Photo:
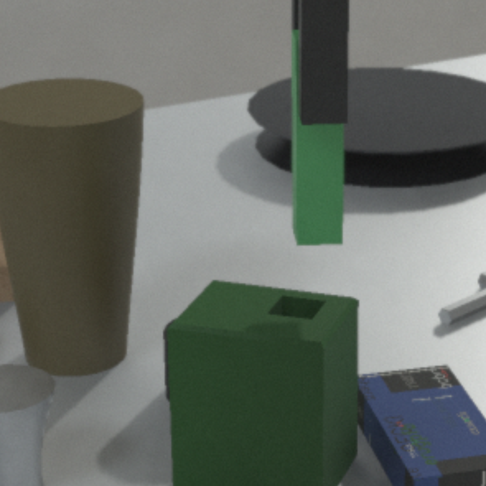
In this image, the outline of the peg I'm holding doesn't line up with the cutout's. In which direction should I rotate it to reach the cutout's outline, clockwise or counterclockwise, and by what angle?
Clockwise, 24°.
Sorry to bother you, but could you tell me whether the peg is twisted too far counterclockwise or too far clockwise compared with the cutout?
Counterclockwise
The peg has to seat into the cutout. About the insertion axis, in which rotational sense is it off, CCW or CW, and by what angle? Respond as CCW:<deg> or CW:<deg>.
CCW:24
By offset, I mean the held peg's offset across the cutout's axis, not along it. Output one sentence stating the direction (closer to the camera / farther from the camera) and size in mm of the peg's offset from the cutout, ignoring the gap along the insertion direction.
The peg is 16 mm farther from the camera.
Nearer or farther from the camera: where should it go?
nearer
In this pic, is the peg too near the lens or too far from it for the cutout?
Too far
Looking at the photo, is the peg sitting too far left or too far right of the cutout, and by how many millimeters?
Too far right, 6 mm
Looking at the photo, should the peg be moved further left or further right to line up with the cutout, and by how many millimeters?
Further left, 6 mm
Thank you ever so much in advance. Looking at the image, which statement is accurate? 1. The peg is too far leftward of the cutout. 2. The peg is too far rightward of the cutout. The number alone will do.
2
